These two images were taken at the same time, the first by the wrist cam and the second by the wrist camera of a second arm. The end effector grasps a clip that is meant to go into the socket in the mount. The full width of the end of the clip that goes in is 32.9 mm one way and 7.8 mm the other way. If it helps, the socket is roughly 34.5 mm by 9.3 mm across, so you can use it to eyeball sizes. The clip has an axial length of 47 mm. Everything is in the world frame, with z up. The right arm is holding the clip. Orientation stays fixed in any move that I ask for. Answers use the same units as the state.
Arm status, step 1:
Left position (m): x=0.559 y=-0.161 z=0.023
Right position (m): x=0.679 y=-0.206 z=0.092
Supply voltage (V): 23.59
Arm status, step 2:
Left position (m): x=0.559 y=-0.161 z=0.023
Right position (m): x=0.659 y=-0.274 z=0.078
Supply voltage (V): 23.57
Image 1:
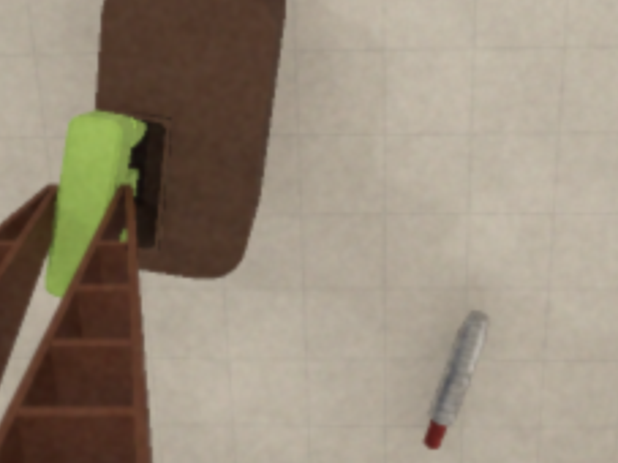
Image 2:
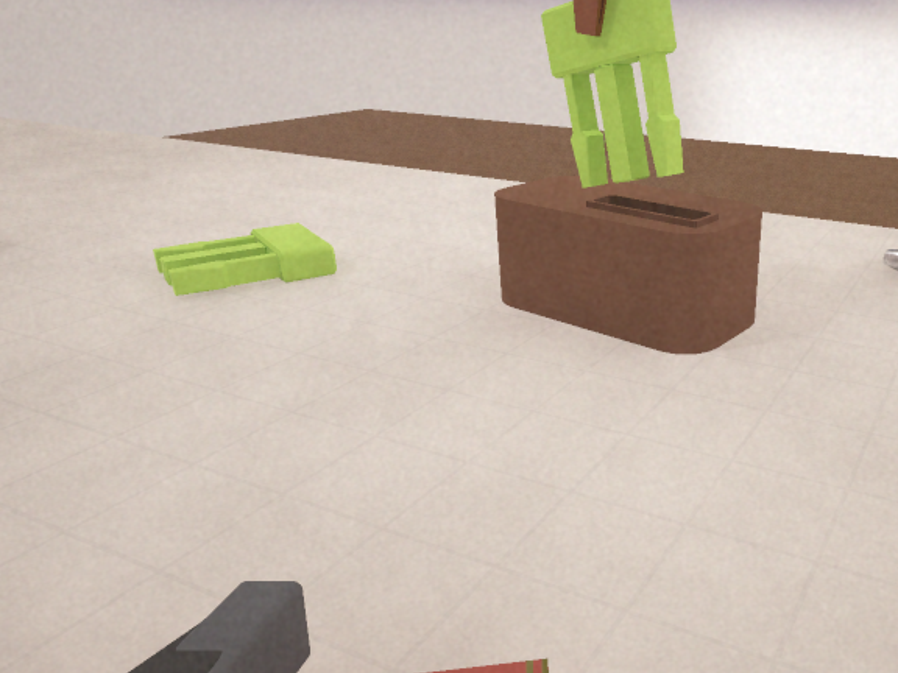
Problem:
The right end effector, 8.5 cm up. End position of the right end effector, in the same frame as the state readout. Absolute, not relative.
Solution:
x=0.659 y=-0.274 z=0.163
